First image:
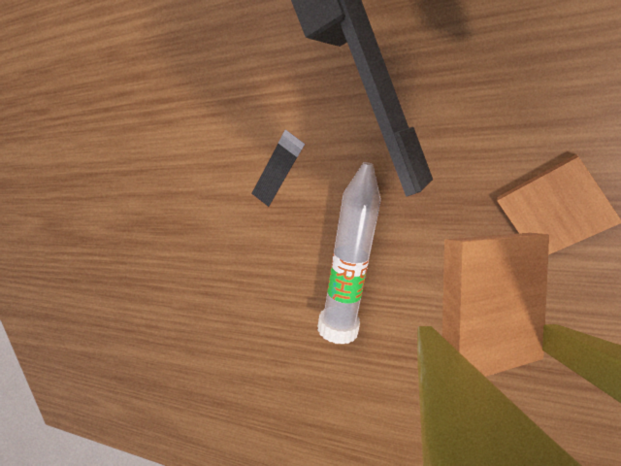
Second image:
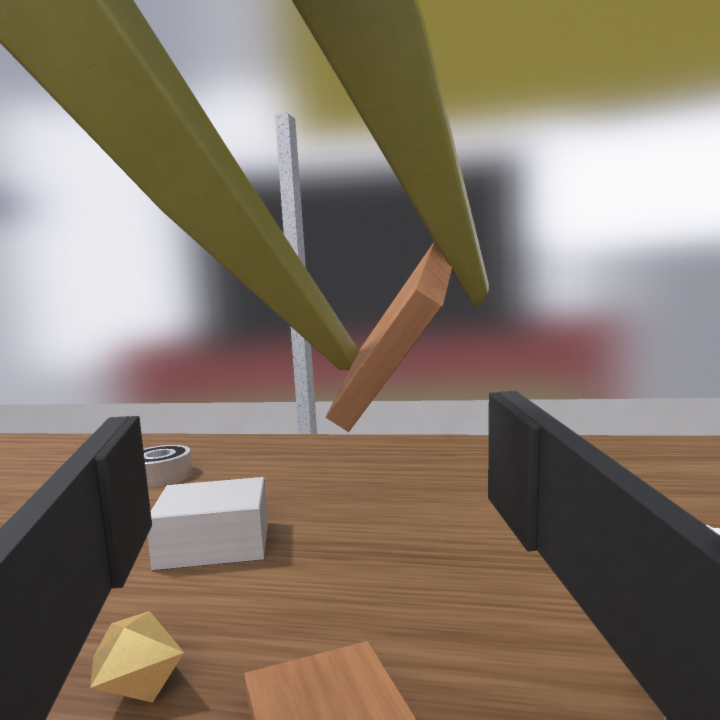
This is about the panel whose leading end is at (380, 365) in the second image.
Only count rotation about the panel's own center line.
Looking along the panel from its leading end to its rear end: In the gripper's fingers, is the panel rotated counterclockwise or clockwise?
Counterclockwise

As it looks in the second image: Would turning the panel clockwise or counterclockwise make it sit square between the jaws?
Clockwise

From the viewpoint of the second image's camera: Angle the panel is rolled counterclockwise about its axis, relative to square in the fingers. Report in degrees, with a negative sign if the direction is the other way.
26
